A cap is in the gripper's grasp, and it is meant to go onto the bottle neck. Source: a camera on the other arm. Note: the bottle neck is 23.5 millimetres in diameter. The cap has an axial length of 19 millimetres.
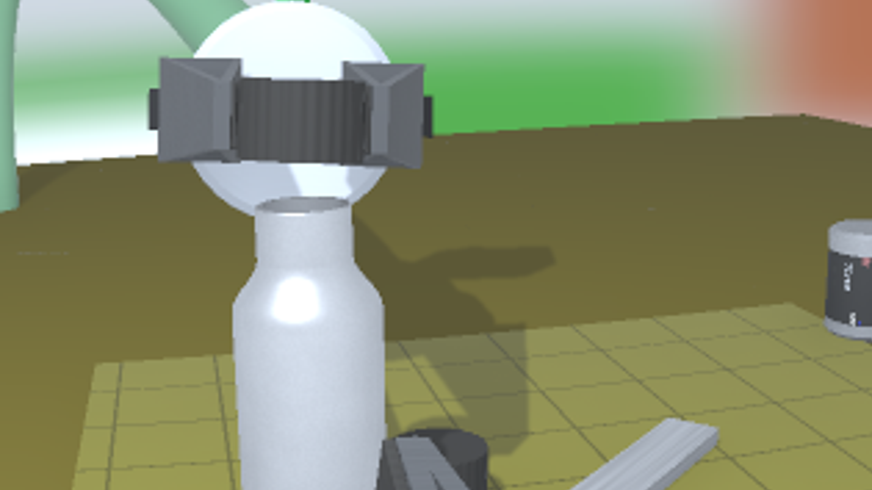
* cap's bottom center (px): [300, 160]
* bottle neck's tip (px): [302, 204]
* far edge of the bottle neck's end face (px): [302, 196]
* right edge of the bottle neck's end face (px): [349, 201]
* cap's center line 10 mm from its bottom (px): [301, 118]
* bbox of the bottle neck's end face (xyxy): [255, 196, 348, 213]
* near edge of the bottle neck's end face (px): [302, 212]
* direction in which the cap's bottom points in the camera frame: [-0.02, 0.99, 0.12]
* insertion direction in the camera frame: [0.08, 0.98, 0.20]
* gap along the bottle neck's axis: 11 mm
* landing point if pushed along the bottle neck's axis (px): [302, 203]
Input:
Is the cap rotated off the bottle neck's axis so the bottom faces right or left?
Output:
left
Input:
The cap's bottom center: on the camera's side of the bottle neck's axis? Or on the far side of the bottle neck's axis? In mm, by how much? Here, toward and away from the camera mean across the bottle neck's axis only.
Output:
Hard to tell from this view: somewhere between 5 mm to the camera's side and 11 mm to the far side. A closer look or another angle would help.
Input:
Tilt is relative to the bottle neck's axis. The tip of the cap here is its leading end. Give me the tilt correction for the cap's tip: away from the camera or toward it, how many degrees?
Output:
Away from the camera, 5°
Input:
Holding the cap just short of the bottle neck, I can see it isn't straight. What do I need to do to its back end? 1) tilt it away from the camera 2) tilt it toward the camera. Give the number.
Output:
2
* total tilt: 7°
